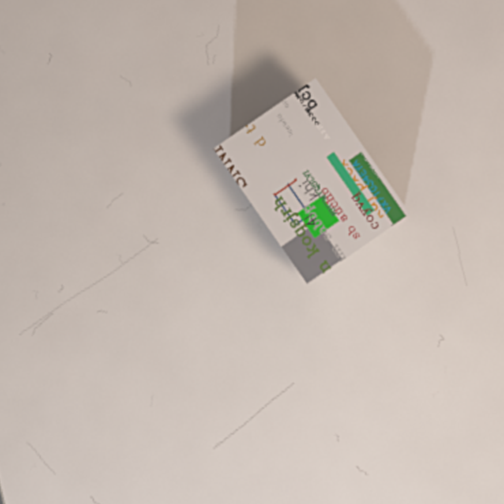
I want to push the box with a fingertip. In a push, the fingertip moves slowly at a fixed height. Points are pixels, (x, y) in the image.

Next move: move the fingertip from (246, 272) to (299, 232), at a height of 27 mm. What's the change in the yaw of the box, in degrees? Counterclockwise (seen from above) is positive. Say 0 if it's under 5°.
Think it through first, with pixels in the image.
In the image, it goes mostly right.
The center of mass is at (313, 186).
The push's line passes below the center of mass.
Pushing right, below the center of mass, turns it counterclockwise.
Answer: 8
